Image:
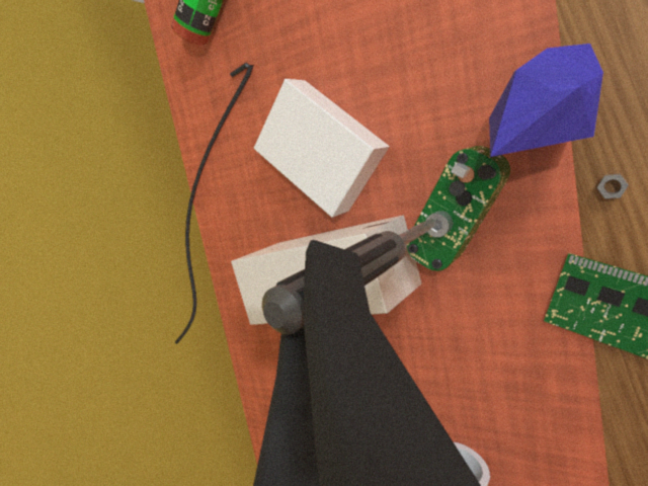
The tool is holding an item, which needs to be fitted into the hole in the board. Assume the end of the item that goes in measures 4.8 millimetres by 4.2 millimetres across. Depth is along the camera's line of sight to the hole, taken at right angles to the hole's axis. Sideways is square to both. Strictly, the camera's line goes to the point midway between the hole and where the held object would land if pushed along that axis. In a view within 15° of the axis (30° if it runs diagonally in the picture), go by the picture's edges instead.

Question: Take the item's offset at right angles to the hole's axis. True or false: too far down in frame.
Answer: False
